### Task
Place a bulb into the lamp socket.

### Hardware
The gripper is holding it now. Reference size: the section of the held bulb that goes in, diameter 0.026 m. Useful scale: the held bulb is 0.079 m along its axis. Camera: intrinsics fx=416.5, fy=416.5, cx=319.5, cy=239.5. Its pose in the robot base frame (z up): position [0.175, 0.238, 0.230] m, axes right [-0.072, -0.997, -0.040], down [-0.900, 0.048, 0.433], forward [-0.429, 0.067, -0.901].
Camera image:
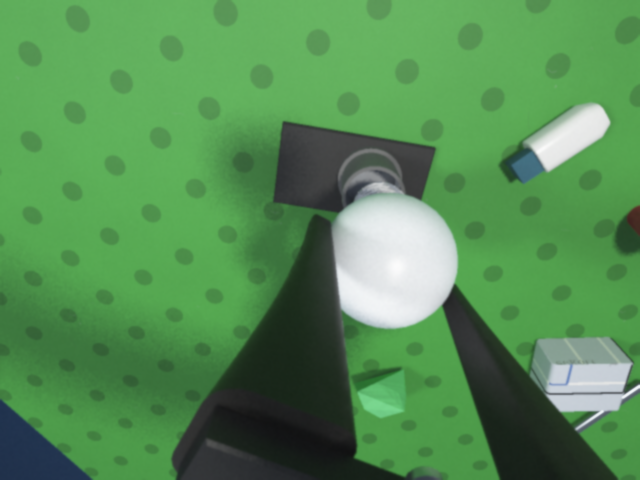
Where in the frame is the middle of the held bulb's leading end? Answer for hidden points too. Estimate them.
[379, 206]
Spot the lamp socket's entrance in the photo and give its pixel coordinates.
[373, 197]
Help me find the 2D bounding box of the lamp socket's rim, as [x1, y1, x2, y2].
[345, 170, 401, 223]
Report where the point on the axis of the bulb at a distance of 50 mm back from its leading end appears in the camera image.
[386, 253]
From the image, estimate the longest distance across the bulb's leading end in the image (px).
50 px
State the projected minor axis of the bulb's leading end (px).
46 px
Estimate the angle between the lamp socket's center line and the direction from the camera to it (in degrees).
20°
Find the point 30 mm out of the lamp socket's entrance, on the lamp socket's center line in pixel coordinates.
[379, 221]
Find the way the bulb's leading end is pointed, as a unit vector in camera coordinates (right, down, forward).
[0.08, -0.41, 0.91]
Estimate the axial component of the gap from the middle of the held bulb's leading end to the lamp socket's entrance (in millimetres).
6.6 mm
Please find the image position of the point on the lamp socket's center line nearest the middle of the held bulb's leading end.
[374, 202]
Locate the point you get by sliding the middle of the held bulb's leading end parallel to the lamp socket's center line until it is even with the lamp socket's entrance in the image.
[378, 201]
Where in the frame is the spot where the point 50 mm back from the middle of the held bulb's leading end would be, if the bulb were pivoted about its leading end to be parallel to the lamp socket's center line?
[391, 256]
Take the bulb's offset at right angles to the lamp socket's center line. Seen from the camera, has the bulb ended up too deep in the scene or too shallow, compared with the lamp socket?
Too deep
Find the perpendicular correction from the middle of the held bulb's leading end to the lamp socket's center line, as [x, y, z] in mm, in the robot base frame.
[2.4, 2.2, 0.0]
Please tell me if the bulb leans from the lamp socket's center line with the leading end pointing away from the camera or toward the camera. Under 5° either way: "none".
none
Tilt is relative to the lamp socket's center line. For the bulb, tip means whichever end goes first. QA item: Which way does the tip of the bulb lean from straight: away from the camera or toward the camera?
The tip leans 2° away from the camera.
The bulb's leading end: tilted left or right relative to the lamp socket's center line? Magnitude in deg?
Right, 2°
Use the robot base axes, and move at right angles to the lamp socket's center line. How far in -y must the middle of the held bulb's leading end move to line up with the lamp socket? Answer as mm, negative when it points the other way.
-2.2
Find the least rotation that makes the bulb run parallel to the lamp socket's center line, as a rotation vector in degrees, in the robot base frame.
[2, -1, 0]
